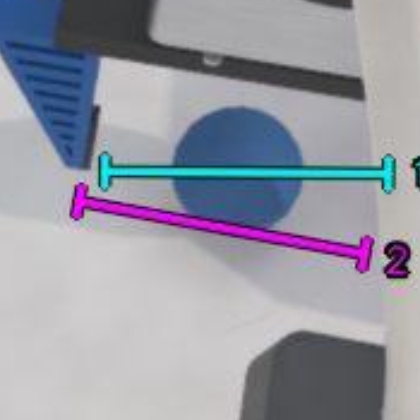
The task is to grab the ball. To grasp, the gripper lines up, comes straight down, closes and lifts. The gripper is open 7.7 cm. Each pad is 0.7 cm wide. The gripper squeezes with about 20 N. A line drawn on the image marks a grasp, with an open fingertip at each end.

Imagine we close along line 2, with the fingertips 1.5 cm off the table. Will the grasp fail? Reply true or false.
true
